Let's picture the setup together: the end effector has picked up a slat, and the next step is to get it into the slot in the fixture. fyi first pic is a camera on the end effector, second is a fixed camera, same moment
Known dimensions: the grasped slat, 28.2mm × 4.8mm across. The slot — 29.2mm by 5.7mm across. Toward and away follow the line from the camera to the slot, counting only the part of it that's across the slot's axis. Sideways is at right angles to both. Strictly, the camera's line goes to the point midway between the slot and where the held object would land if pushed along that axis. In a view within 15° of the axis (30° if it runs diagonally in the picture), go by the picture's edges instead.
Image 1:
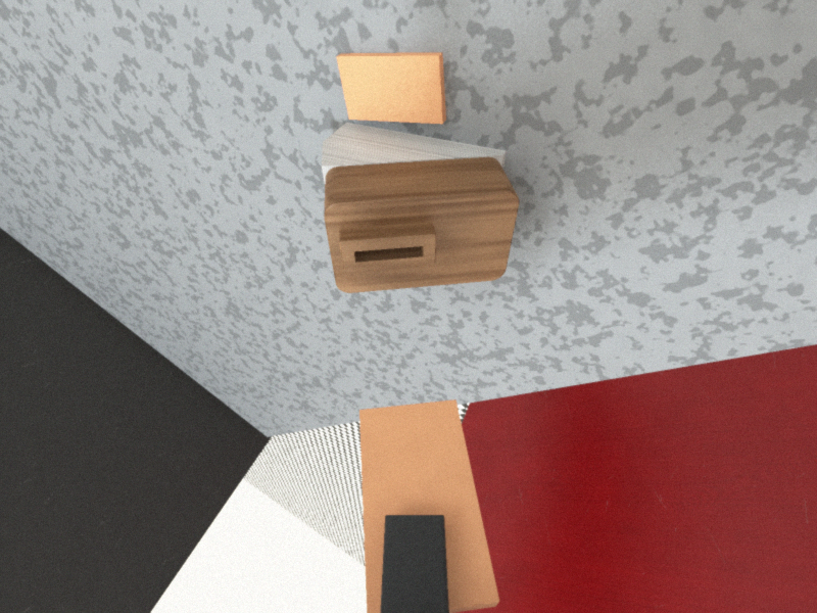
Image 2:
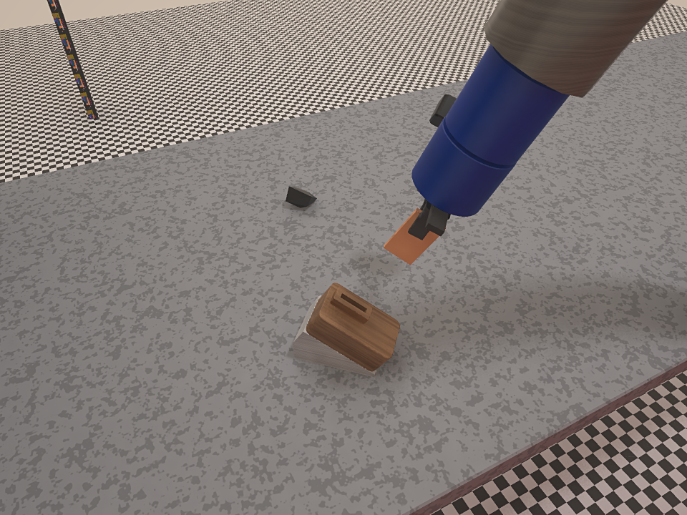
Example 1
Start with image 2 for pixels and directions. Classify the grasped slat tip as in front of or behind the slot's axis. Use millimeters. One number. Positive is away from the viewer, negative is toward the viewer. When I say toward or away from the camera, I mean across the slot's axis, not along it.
3.2

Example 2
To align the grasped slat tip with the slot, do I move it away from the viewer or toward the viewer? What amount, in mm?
Toward, 3.2 mm

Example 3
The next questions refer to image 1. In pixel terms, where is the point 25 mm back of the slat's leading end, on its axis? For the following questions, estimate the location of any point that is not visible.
[418, 494]

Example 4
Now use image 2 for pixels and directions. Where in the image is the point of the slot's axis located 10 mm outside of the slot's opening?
[359, 297]

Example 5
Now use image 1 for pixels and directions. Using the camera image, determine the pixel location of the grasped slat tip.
[408, 408]

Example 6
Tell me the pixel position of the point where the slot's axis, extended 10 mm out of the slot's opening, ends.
[391, 269]

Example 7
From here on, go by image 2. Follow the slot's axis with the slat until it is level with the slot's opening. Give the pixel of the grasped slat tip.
[354, 299]

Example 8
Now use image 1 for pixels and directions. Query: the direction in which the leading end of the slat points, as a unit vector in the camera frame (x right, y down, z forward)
[-0.12, -0.72, 0.69]

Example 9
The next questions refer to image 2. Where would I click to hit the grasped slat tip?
[397, 254]

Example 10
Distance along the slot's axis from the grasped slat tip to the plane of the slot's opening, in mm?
76.9 mm

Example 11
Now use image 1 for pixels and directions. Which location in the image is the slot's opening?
[389, 254]

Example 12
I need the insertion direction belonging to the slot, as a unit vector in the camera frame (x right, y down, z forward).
[-0.13, -0.71, 0.69]

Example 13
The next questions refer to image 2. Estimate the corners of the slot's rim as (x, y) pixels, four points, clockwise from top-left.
[342, 293], [367, 308], [365, 313], [340, 297]

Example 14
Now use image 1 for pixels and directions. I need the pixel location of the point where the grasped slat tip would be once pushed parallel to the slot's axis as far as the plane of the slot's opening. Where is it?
[386, 247]

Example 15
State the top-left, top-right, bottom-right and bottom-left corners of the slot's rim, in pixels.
[354, 251], [423, 246], [423, 256], [355, 262]

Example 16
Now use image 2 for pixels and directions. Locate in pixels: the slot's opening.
[353, 303]

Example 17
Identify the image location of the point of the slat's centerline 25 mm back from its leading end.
[413, 237]
